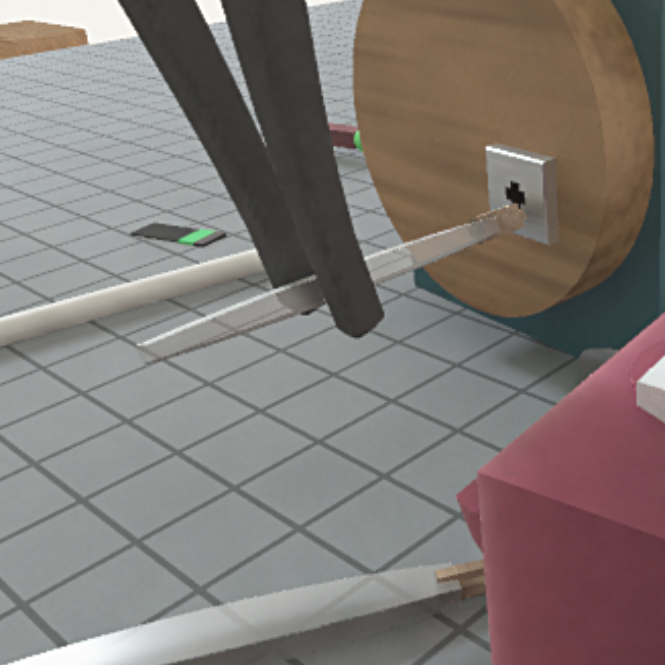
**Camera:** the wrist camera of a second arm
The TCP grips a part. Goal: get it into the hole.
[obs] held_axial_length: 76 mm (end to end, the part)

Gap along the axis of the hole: 1.5 mm
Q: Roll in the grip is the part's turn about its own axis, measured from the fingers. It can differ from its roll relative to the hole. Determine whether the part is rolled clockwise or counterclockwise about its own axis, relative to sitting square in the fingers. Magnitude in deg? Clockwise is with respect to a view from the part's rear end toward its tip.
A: Hard to tell from this view: somewhere between 11° counterclockwise and 42° counterclockwise. I'd look again from closer, or from another side.
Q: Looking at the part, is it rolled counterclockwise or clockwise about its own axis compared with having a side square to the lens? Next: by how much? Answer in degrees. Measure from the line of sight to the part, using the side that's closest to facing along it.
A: Unclear from this view: somewhere between 15° clockwise and 15° counterclockwise. A closer look or another angle would help.
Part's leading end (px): (517, 215)
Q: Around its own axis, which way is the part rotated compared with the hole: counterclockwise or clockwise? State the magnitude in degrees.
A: Can't tell exactly from this view: somewhere between 11° counterclockwise and 42° counterclockwise. I'd look again from closer, or from another side.
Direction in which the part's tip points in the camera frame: [0.73, -0.32, 0.61]
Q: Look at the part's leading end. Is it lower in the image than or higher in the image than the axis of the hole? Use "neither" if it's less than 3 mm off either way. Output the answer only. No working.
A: Lower
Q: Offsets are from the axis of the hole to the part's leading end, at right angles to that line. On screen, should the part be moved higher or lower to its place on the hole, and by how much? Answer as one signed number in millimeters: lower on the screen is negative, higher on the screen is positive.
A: +3.9 mm
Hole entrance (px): (515, 195)
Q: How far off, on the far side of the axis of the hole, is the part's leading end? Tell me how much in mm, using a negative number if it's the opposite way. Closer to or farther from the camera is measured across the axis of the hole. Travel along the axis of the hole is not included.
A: -0.6
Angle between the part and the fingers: 77°
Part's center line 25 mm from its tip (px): (416, 253)
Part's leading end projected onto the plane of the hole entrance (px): (523, 213)
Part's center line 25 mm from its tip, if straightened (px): (416, 251)
